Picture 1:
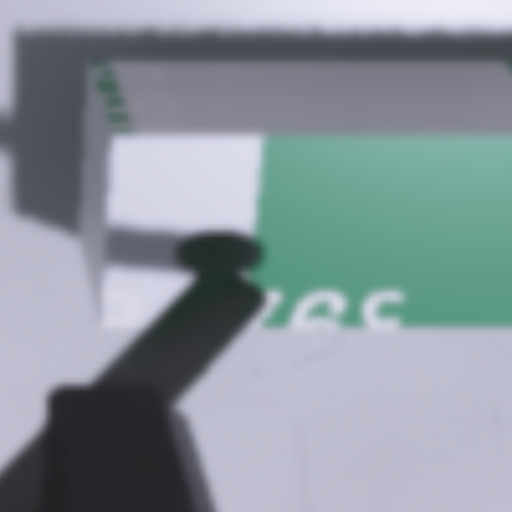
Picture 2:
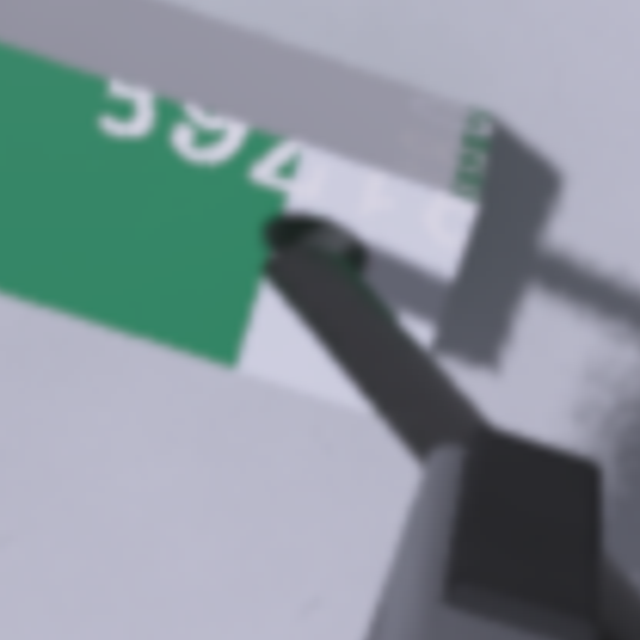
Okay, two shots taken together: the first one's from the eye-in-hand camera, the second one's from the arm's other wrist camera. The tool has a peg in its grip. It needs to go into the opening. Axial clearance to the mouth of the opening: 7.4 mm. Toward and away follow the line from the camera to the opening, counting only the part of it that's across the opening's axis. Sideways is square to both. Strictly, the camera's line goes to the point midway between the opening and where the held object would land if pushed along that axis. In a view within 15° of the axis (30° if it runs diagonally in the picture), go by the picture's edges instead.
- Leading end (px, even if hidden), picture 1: (231, 291)
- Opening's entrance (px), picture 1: (218, 255)
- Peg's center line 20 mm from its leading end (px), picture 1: (153, 372)
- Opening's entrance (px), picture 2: (315, 248)
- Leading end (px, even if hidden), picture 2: (305, 269)
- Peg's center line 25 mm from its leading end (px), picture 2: (433, 418)
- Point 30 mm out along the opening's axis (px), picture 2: (266, 389)
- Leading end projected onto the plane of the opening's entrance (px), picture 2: (316, 238)
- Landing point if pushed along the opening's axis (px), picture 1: (219, 263)
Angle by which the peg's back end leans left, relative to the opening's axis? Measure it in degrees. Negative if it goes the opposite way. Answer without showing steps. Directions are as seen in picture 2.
-29
